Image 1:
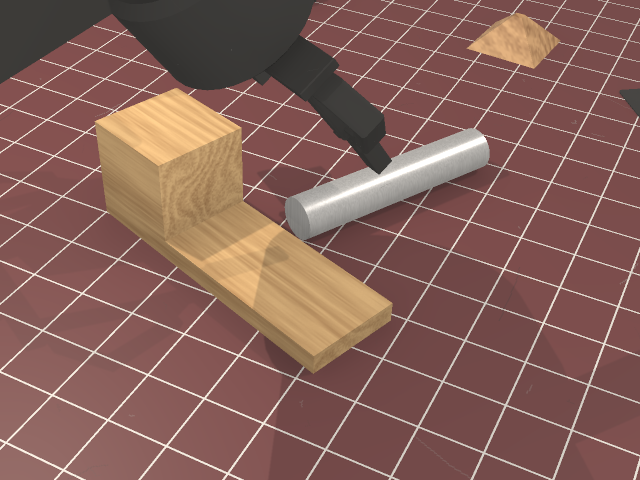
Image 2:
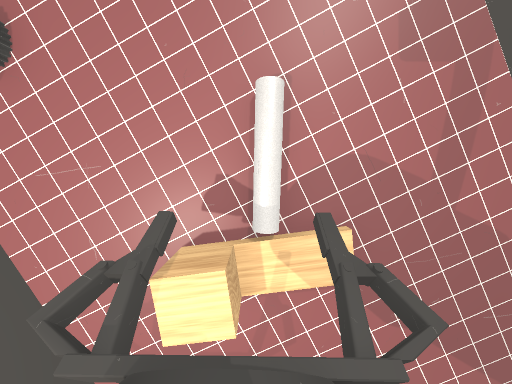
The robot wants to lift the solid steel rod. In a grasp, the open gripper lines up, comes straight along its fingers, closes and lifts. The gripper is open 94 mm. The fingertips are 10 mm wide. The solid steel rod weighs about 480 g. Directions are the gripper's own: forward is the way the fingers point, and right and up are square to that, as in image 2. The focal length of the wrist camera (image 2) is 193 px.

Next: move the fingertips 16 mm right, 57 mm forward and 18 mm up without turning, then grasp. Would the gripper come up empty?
Yes

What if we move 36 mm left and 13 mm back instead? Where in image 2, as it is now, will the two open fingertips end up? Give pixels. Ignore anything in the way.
(112, 231) and (261, 232)

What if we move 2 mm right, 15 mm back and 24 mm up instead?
(157, 208) and (332, 209)
